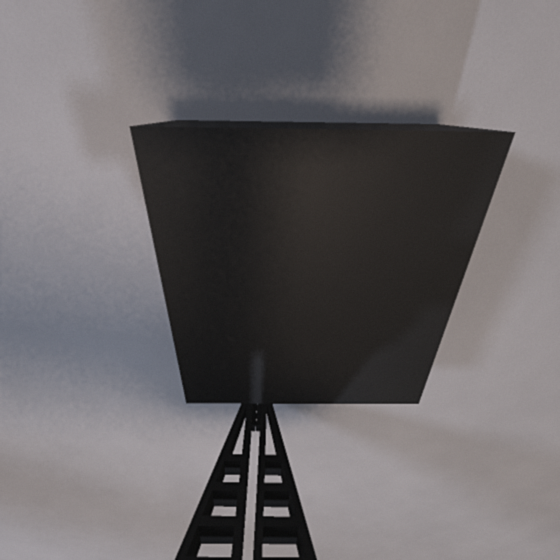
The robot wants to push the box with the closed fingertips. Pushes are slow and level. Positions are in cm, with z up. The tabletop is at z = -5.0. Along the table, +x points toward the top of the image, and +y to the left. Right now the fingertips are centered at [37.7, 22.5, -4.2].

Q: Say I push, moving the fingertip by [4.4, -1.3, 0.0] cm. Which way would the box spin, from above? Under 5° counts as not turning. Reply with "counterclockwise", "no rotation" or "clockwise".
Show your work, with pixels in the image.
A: The push goes from [257, 399] to [285, 322].
In the image, it goes mostly up.
The center of mass is at [305, 270]. Projected to the push's height, it's at [303, 258].
The push's line passes through the center of mass.
Pushing up, through the center of mass, slides it with almost no turn.
Answer: no rotation

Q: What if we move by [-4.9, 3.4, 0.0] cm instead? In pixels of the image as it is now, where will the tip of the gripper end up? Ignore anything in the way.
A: [197, 461]

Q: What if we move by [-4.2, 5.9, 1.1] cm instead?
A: [140, 477]

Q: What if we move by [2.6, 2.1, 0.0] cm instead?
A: [205, 359]
